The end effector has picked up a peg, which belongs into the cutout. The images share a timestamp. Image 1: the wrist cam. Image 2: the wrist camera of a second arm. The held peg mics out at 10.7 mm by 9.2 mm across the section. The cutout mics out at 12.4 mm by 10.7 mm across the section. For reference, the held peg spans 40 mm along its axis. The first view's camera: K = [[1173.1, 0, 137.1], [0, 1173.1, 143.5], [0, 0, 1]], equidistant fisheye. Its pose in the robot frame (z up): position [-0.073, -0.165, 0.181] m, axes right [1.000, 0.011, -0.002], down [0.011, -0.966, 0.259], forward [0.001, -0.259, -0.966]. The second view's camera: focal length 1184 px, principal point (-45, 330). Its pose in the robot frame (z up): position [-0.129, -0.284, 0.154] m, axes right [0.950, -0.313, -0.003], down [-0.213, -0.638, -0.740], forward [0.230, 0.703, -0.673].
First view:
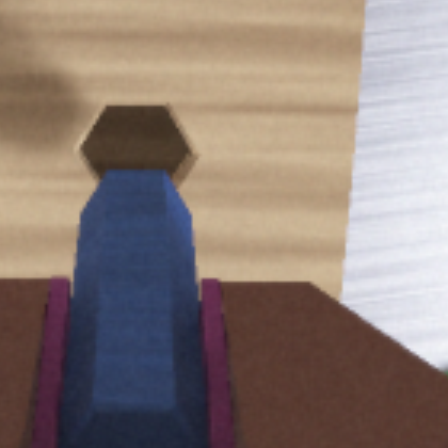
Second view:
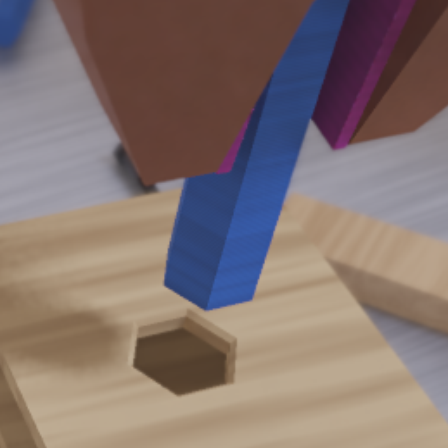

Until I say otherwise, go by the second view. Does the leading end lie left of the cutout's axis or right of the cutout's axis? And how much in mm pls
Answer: 0.6 mm right

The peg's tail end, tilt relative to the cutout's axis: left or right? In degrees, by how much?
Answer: 0.0 deg

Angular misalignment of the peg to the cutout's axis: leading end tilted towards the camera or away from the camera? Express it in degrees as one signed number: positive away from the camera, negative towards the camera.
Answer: 0.0

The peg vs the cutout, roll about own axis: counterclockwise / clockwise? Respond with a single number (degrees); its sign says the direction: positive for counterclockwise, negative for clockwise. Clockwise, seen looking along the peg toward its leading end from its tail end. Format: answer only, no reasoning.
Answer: 0.0

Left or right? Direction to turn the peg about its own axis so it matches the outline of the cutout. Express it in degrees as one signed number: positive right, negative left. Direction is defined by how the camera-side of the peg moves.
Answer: 0.0
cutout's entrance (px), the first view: (135, 155)
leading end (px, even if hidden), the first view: (135, 211)
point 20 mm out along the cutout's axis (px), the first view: (133, 238)
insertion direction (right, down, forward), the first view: [0.00, -0.37, 0.93]
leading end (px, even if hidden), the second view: (208, 277)
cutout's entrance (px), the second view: (182, 351)
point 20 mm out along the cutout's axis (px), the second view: (217, 224)
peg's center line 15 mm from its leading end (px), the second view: (238, 170)
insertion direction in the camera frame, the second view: [-0.03, 0.66, 0.75]
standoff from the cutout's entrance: 12.7 mm
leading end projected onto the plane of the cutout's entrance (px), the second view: (186, 355)
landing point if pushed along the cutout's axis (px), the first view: (136, 161)
